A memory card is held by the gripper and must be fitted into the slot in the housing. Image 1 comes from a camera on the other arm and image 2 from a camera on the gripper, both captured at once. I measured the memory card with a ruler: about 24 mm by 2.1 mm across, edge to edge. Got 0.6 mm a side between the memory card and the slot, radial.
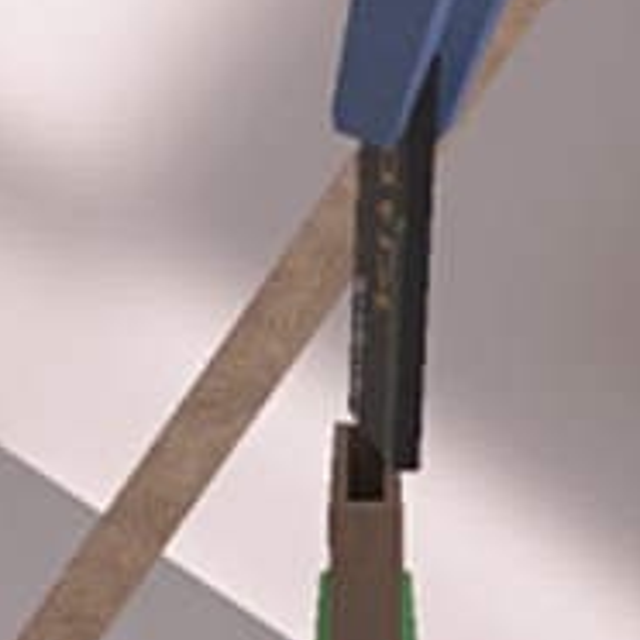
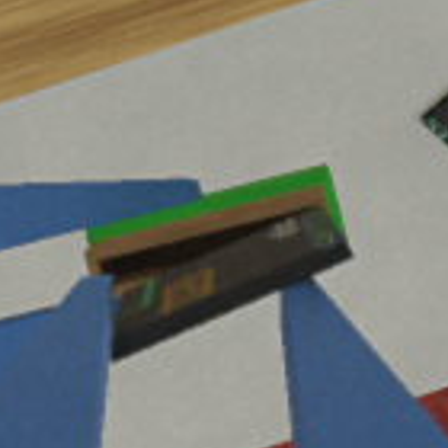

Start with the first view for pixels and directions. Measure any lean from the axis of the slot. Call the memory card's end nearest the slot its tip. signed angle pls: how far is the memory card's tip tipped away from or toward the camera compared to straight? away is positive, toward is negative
-2°
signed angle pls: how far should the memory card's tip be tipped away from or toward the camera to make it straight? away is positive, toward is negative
+2°
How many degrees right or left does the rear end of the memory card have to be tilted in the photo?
2° left.
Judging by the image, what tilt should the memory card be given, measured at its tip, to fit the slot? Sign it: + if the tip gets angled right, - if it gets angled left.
2°
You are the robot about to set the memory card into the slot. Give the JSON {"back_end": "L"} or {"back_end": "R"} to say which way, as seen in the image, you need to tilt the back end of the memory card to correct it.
{"back_end": "L"}
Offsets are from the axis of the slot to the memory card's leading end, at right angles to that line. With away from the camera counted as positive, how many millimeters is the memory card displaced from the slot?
1.5 mm
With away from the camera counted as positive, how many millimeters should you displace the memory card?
-1.5 mm
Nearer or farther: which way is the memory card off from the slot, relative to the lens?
Farther
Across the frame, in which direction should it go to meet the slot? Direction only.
left
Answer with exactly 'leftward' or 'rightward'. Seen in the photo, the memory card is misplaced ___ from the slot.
rightward
